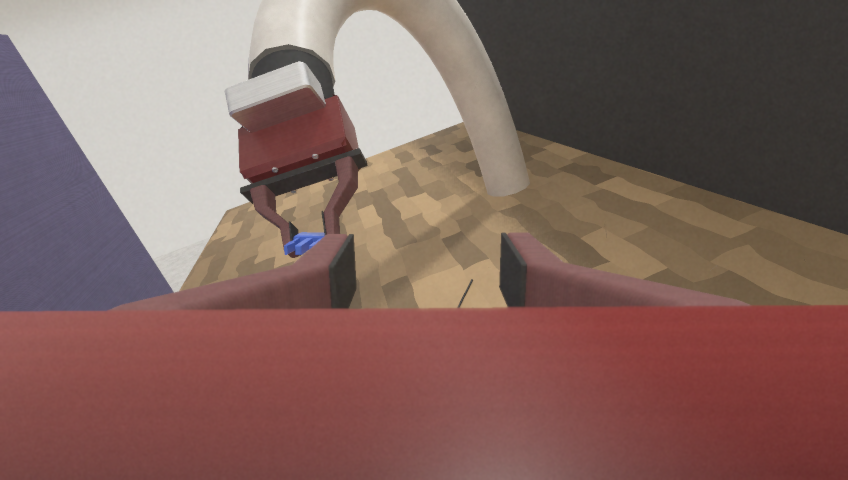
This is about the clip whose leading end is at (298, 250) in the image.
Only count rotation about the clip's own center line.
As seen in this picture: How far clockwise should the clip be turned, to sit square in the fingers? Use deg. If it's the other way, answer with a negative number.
-18.9

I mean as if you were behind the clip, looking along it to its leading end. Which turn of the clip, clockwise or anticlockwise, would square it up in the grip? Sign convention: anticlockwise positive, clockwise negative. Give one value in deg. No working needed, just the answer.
-18.9
